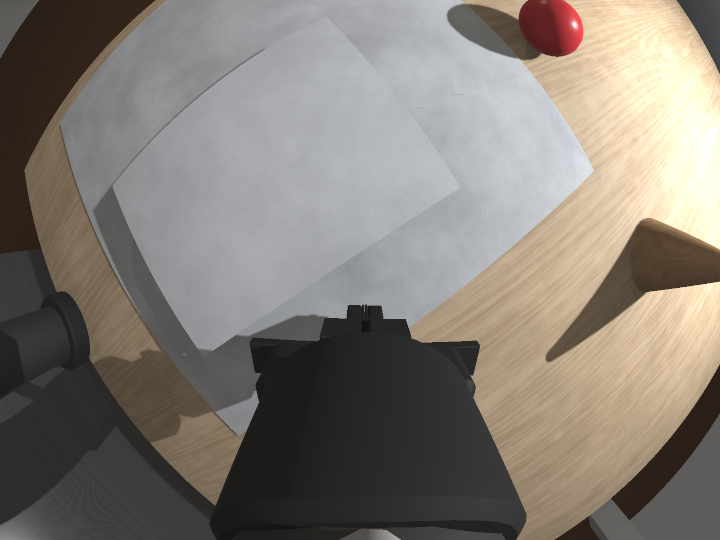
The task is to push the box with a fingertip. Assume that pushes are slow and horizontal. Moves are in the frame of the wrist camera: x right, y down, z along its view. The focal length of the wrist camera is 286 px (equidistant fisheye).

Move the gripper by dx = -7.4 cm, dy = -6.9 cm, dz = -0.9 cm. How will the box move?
It slides, and turns clockwise by about 15° (seen from above).

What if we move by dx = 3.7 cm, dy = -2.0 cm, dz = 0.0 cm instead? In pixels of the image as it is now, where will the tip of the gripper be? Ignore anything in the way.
(423, 285)
